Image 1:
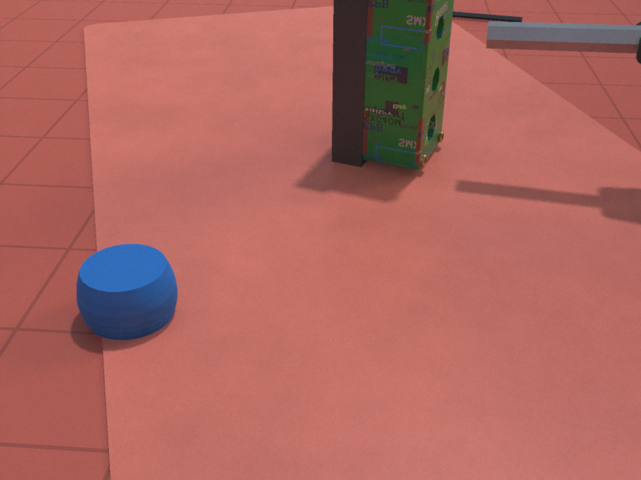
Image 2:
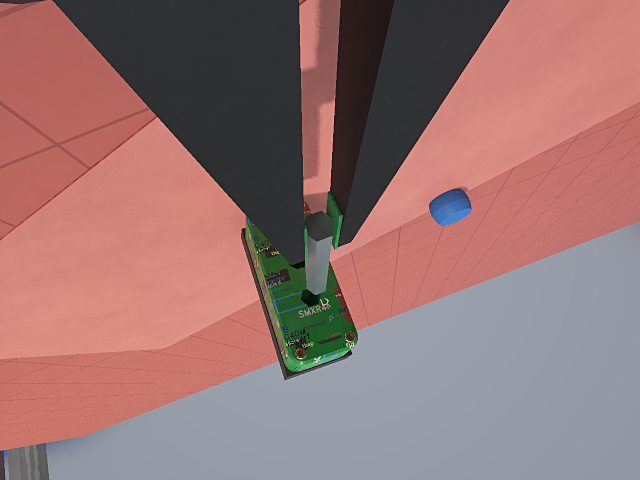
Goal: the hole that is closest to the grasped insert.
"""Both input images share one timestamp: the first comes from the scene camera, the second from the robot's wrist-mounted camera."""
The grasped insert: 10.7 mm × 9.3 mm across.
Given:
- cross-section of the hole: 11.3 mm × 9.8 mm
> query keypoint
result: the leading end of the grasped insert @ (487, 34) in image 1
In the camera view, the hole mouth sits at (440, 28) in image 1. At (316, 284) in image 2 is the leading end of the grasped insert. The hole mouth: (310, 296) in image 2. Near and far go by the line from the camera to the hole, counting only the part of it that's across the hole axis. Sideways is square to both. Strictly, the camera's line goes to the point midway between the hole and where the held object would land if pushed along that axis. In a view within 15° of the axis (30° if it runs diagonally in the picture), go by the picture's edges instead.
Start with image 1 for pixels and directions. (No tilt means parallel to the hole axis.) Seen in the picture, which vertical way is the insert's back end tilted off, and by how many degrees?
Up, 5°
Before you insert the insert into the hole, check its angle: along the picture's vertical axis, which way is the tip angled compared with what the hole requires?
Down
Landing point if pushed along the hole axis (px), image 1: (440, 28)
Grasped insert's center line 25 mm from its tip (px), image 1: (551, 36)
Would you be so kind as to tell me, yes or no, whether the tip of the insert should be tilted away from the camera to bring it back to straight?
Yes
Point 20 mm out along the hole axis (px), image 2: (317, 284)
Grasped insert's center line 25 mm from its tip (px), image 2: (317, 271)
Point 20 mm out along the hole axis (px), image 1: (488, 34)
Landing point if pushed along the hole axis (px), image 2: (310, 296)
